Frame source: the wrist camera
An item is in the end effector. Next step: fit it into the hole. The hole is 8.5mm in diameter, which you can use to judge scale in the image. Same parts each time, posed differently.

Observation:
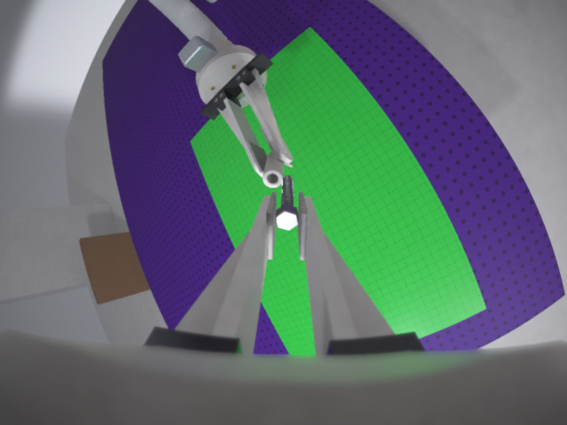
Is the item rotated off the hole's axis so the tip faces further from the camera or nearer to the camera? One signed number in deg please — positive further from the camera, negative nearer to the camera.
1

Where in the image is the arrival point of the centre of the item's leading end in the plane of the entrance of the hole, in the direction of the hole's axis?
(287, 177)

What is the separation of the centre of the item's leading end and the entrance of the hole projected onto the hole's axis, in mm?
4.2 mm

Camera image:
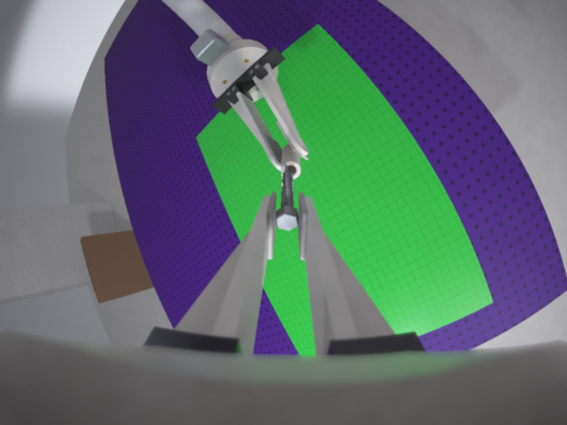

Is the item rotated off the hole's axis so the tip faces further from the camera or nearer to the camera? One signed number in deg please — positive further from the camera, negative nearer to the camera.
-4

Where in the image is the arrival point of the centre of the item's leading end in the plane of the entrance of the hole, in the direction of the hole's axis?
(287, 170)

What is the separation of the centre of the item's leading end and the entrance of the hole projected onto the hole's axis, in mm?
8.0 mm

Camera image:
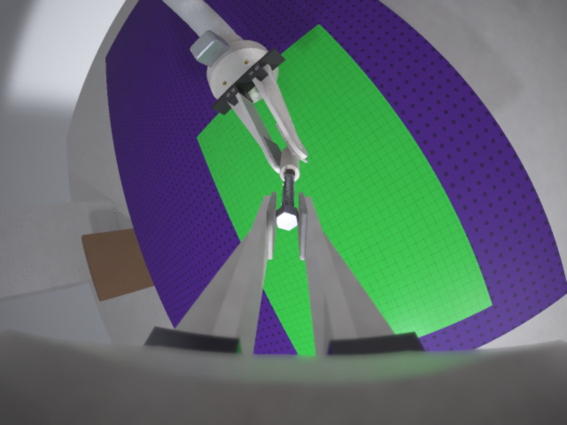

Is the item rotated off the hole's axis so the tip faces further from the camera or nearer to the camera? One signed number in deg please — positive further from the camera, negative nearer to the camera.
-1

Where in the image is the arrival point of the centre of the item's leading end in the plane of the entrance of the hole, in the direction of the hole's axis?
(289, 174)

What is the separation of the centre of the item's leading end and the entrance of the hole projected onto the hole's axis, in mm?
6.3 mm

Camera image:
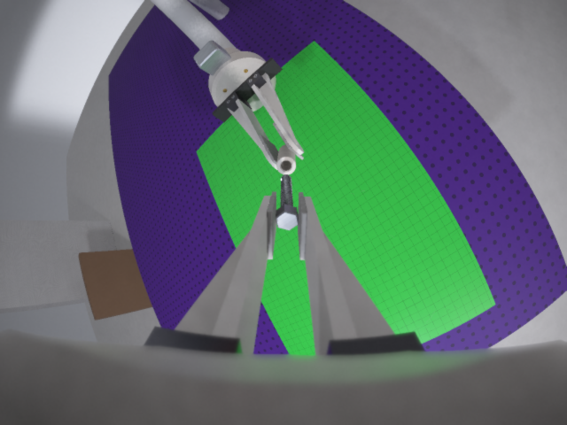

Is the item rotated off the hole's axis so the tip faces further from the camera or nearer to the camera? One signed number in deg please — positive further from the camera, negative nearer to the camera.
-6

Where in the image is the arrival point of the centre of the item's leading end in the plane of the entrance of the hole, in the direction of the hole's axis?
(286, 171)

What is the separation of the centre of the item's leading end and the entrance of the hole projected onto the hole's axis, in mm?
15.9 mm

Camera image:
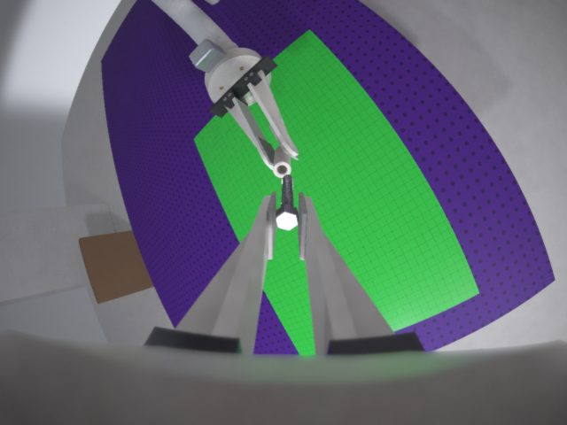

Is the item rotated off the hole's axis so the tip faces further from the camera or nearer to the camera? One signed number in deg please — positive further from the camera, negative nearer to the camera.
0

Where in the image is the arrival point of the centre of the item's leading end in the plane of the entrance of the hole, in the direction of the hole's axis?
(287, 163)

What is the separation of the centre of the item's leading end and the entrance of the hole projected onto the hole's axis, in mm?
28.0 mm

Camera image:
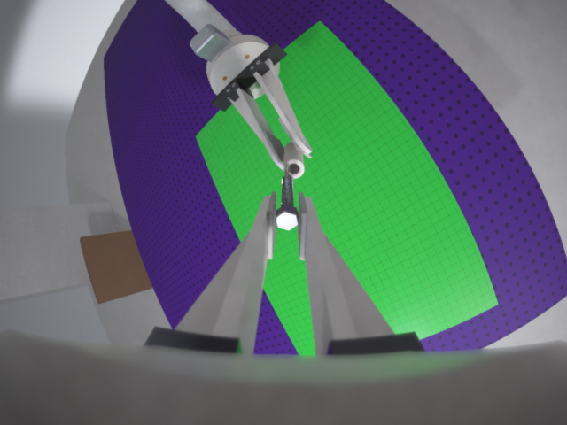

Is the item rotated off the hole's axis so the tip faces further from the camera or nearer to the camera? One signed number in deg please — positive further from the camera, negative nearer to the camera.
0

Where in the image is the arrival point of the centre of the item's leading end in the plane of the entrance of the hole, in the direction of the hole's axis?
(287, 178)

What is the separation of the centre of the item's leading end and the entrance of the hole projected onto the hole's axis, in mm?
0.2 mm

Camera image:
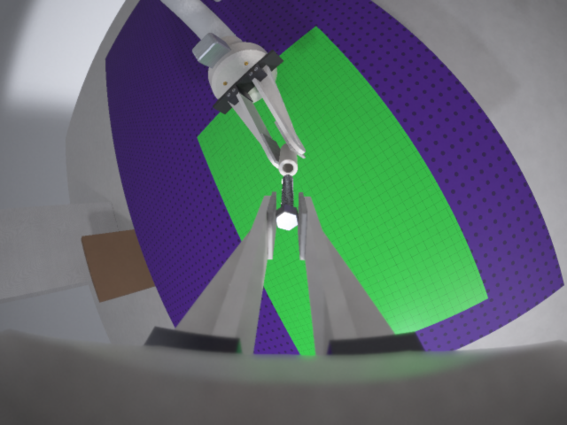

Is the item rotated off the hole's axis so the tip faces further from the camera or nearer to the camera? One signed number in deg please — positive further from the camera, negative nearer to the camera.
0

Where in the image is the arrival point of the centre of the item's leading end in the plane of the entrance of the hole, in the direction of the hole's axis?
(288, 168)

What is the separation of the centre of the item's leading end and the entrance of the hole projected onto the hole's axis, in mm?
18.0 mm

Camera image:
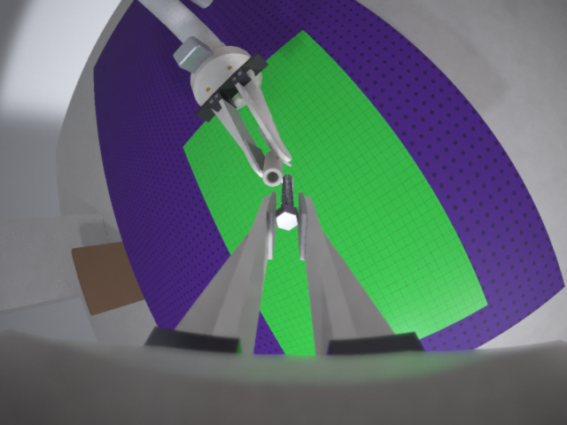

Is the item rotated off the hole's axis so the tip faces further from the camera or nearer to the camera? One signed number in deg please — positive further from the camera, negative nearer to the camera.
-2

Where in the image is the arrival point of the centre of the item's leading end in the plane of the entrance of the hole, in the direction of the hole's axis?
(287, 178)

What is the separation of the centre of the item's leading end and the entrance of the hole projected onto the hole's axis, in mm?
1.2 mm
